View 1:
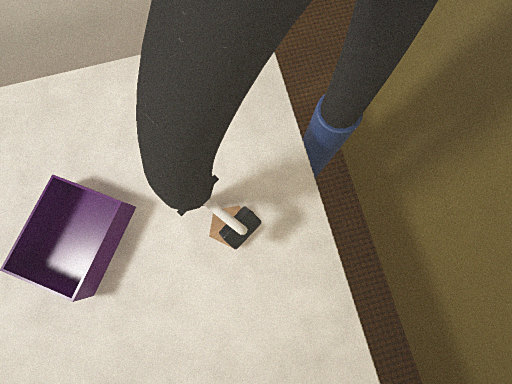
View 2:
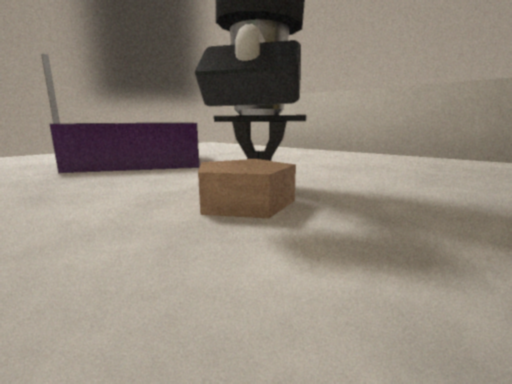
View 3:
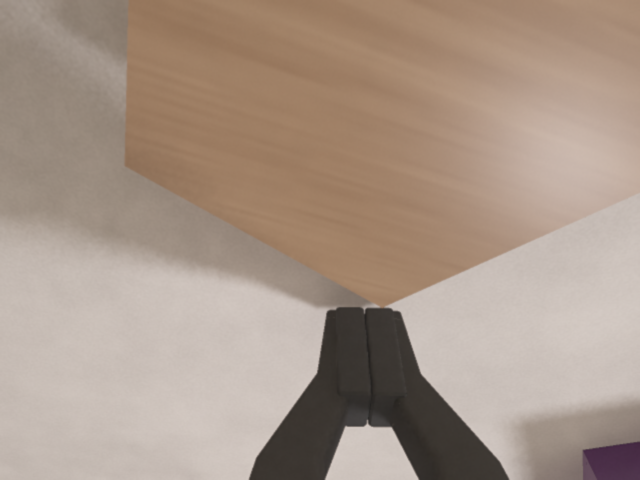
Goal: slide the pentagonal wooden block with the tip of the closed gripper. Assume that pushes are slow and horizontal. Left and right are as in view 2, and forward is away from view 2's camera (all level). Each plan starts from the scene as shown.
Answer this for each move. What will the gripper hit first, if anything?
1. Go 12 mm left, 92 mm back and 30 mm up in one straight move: The pentagonal wooden block
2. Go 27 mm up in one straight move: Nothing
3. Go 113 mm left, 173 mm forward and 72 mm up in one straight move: The tray
